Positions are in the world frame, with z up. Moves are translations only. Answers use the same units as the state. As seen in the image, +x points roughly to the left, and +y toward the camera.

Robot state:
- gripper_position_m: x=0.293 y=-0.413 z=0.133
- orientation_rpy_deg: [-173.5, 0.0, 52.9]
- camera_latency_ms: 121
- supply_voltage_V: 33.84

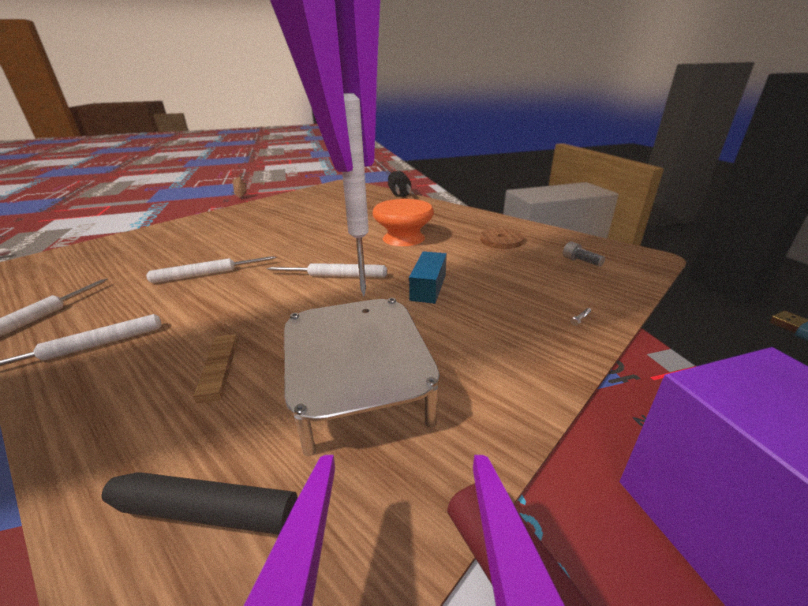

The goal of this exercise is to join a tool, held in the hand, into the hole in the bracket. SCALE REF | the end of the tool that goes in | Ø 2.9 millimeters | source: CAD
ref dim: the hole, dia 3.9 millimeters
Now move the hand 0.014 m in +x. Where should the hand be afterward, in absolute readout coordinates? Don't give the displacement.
x=0.307 y=-0.413 z=0.133
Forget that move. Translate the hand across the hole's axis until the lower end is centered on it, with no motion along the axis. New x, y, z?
x=0.293 y=-0.413 z=0.133
